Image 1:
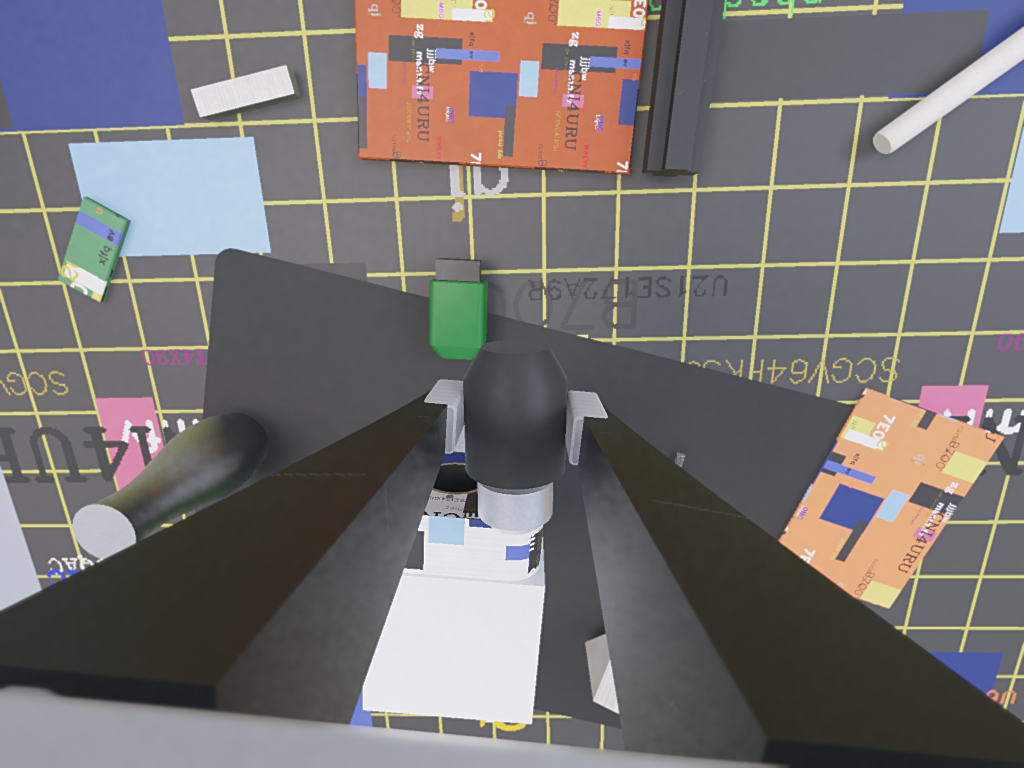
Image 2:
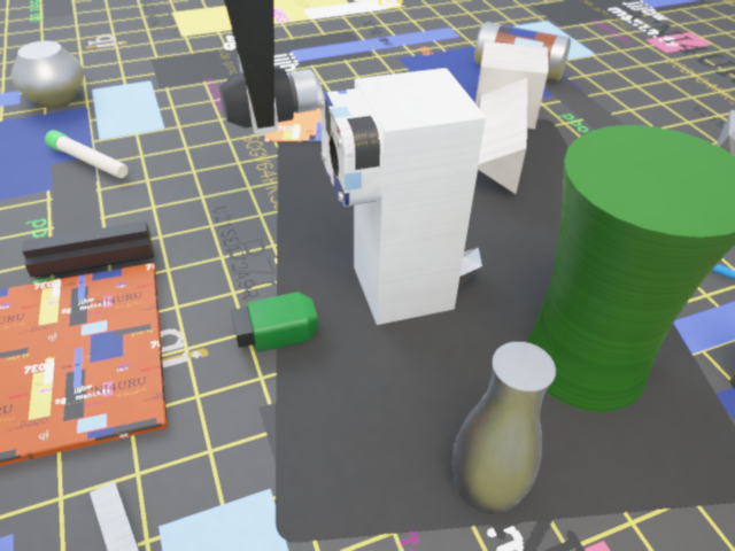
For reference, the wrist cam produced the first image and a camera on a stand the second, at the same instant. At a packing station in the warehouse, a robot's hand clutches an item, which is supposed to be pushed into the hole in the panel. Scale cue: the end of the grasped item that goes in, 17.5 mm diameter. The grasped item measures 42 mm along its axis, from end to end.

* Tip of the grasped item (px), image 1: [515, 520]
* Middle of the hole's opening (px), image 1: [456, 477]
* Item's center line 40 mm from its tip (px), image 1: [515, 355]
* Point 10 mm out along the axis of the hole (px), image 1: [457, 445]
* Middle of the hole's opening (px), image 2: [333, 156]
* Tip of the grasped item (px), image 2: [318, 89]
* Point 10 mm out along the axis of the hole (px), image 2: [312, 159]
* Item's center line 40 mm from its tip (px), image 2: [227, 103]
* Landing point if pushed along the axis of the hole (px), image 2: [323, 88]
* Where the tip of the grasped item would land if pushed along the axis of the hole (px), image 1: [514, 528]

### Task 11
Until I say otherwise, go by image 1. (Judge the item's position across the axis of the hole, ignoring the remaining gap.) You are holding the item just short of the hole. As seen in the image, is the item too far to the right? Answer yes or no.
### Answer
Yes

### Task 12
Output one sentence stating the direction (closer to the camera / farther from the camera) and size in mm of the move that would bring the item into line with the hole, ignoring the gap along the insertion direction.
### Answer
Move it 25.1 mm farther from the camera.

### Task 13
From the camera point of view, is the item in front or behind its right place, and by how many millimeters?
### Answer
In front, 25.1 mm

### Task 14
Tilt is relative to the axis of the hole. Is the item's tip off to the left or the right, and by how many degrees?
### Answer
The right, 4°

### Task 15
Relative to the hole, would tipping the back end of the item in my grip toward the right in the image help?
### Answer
Yes

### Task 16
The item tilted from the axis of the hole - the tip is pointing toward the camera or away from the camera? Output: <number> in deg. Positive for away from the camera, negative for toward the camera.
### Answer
0
